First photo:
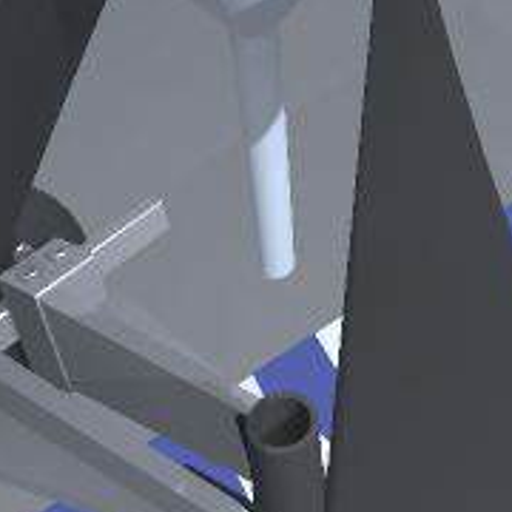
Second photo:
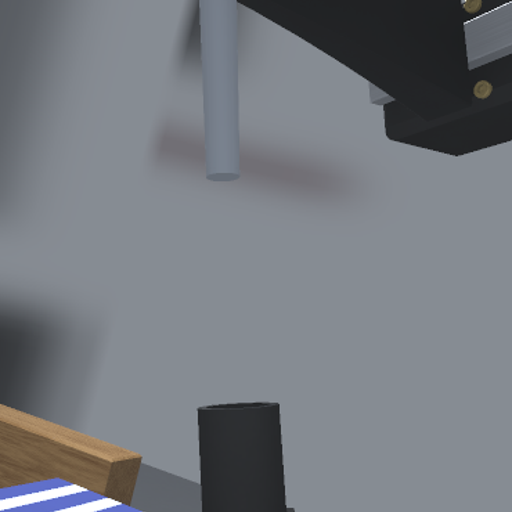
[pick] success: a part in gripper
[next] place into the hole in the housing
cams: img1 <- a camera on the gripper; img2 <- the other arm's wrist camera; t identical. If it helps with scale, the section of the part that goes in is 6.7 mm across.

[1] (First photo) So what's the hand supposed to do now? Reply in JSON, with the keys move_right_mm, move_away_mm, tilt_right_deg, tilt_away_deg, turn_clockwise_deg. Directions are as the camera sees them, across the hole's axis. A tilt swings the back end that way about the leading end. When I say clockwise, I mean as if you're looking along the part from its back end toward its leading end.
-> {"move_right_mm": -1.0, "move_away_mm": 0.6, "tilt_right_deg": 1, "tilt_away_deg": 2, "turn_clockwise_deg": 0}
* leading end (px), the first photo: [276, 264]
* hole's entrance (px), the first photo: [282, 421]
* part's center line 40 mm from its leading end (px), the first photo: [255, 45]
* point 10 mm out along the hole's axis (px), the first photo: [279, 380]
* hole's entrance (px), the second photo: [238, 405]
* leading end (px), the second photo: [223, 177]
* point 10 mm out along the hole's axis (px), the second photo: [234, 337]
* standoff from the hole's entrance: 36 mm
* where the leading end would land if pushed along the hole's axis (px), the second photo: [235, 405]
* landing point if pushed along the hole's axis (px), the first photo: [288, 423]

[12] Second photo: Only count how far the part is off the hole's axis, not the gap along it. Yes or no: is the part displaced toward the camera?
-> No

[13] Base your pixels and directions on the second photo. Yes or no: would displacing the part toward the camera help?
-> Yes
